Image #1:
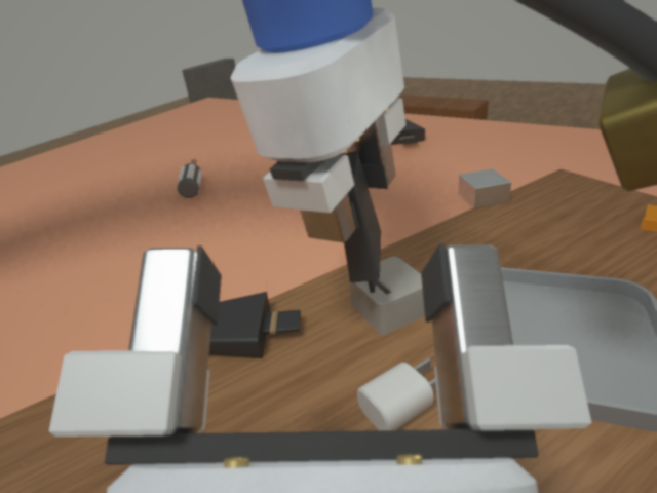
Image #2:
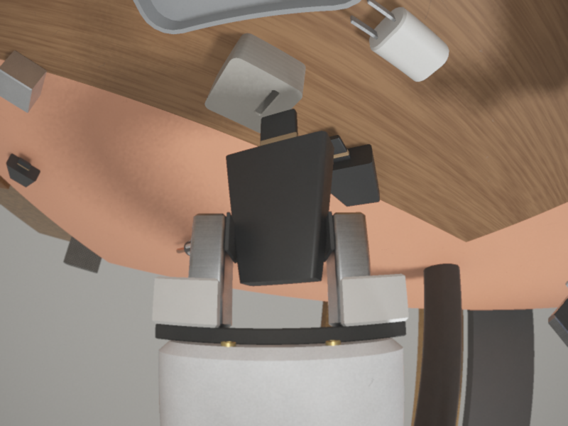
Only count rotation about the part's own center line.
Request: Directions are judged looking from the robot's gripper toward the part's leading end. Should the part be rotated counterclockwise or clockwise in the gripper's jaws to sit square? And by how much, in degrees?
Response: Clockwise, 23°
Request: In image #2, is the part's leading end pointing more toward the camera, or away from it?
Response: Away
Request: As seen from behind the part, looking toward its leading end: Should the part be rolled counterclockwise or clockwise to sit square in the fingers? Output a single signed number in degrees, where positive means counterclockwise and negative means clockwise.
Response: -23
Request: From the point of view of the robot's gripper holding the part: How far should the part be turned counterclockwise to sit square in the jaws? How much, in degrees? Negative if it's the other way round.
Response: -23
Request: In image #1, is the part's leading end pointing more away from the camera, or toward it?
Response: Away
